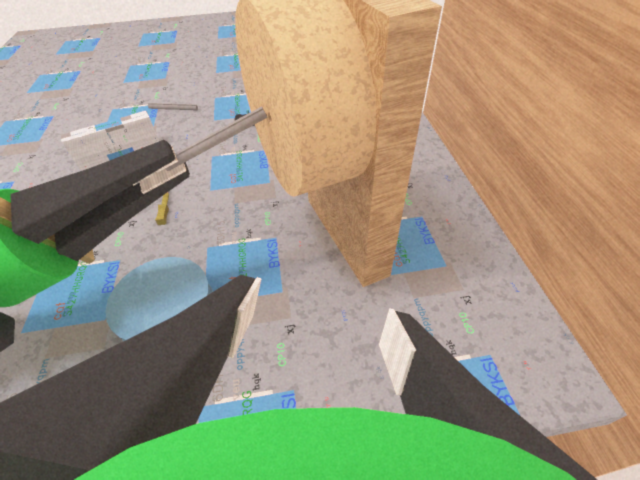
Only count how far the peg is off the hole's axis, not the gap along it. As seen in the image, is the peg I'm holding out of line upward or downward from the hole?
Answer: upward
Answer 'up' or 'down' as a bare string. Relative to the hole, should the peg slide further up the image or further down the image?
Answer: down
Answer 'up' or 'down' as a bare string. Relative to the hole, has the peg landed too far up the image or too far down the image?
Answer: up
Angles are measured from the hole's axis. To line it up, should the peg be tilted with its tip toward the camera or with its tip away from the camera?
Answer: Tilt it 10° with its tip away from the camera.
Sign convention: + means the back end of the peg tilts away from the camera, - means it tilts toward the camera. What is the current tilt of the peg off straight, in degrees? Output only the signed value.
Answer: +10
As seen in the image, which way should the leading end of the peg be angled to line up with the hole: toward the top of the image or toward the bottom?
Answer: bottom
